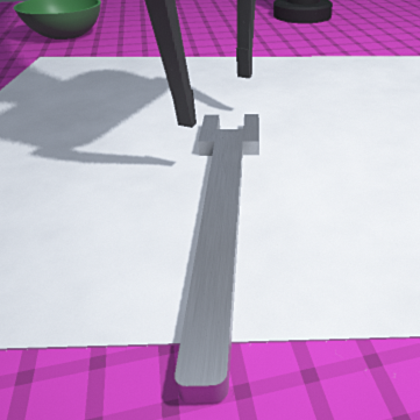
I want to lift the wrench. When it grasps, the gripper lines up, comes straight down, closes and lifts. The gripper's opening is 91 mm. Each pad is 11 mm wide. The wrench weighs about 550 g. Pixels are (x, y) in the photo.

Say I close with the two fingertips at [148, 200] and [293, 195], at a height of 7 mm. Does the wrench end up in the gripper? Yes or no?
Yes
